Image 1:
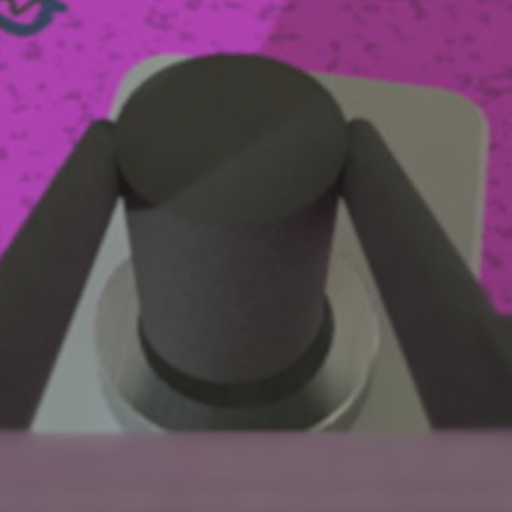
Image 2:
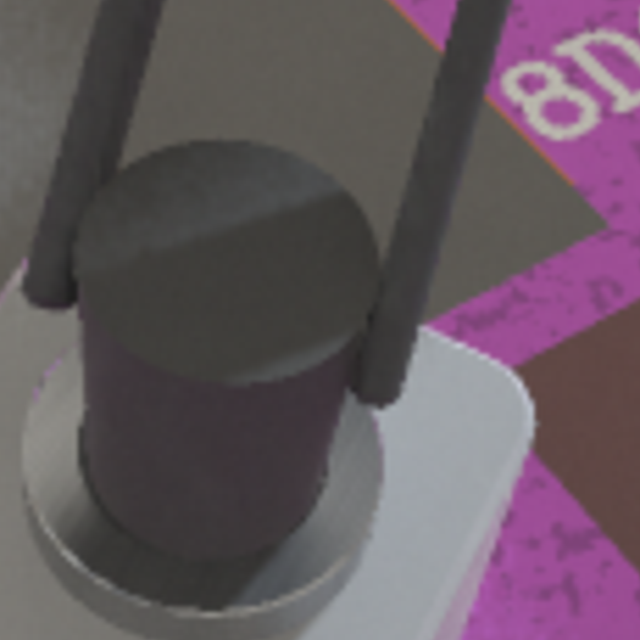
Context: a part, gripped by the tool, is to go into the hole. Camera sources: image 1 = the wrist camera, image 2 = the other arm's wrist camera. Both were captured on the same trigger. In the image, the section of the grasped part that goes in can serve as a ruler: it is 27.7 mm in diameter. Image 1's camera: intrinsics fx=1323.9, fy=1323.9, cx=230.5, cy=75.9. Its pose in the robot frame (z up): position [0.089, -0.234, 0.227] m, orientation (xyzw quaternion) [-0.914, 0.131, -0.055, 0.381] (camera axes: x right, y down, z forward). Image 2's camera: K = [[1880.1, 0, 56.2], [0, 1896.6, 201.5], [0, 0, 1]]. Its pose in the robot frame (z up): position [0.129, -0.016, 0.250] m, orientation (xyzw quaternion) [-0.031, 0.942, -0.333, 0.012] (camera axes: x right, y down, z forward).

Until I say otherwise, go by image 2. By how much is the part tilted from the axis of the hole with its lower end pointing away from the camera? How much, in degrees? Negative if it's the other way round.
0
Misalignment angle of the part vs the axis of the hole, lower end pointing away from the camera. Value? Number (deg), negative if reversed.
0
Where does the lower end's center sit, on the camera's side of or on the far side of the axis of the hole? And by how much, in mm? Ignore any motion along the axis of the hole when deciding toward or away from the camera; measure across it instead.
Camera's side, 2 mm
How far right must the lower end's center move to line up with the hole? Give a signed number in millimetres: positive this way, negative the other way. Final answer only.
0
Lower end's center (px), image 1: (230, 304)
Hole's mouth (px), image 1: (236, 322)
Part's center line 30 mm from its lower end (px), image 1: (230, 165)
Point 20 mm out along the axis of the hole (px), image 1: (236, 234)
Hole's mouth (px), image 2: (202, 447)
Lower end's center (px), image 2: (205, 453)
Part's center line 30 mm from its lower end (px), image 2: (223, 292)
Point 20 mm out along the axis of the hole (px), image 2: (213, 345)
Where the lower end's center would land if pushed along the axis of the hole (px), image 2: (204, 462)
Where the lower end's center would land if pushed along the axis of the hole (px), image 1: (230, 312)
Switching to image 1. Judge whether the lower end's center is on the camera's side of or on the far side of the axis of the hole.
Far side
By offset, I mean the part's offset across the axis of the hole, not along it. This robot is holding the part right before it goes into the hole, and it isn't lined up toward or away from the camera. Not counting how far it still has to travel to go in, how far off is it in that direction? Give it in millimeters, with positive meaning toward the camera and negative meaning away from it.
-2 mm
